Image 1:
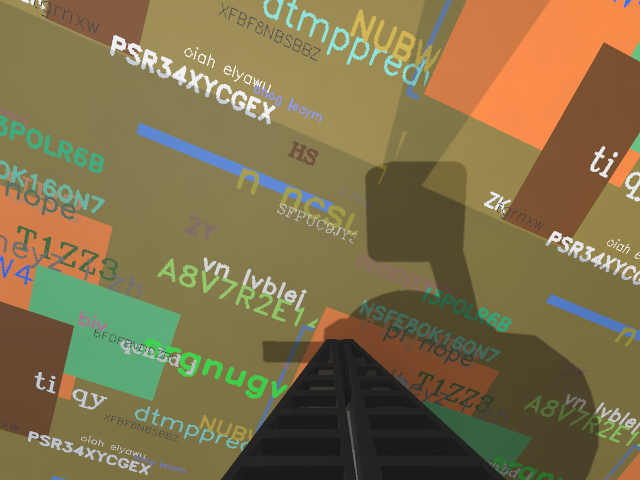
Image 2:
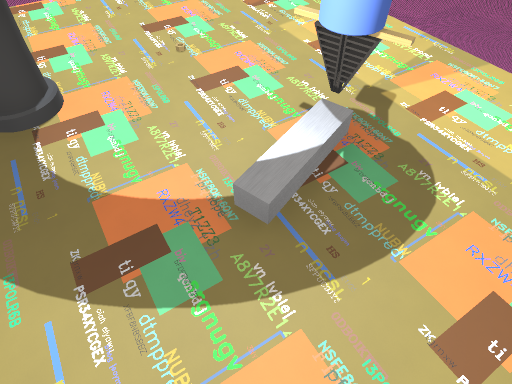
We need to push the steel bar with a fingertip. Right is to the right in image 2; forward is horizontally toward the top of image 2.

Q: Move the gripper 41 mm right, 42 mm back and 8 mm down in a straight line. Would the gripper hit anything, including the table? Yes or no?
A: No
